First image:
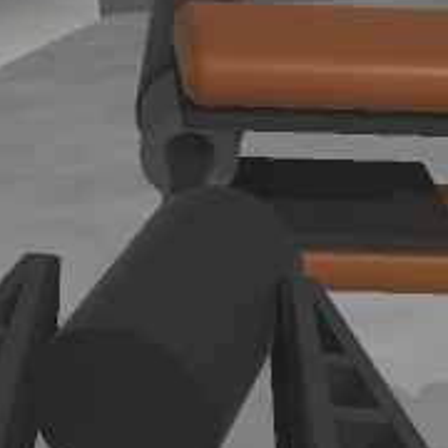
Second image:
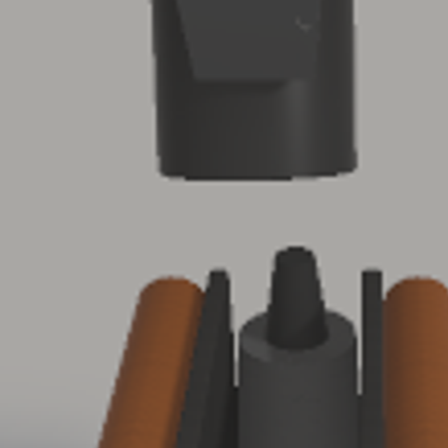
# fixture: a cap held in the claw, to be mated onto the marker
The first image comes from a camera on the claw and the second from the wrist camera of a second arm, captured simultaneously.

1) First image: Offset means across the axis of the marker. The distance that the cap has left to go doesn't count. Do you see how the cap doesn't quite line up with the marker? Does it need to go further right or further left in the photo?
It needs to go further left.
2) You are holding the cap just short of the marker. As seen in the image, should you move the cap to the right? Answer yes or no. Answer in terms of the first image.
No
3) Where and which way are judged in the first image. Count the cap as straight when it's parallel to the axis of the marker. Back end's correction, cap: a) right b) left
a
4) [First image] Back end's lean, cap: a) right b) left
b
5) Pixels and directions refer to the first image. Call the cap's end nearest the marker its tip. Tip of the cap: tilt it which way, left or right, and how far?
18° to the left
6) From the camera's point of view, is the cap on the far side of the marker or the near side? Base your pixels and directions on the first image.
The far side
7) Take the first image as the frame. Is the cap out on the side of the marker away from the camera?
Yes
